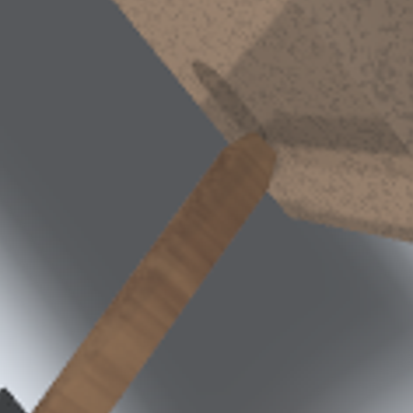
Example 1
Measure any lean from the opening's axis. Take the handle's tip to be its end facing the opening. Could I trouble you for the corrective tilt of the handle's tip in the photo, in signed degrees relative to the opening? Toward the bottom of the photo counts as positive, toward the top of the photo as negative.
+9°

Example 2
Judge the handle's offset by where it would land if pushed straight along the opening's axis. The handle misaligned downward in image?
Yes
